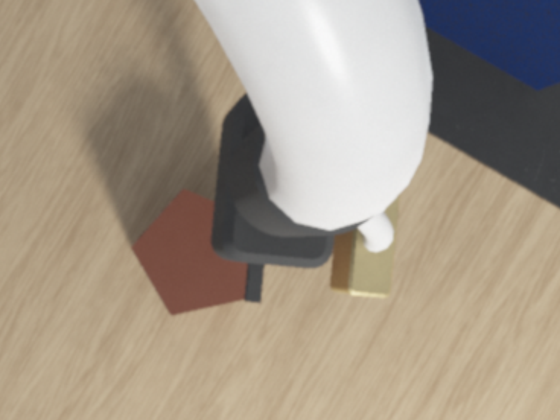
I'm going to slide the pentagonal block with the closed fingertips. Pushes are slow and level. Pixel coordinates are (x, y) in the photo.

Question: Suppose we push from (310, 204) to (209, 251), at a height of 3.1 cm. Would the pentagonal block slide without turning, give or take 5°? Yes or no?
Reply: Yes
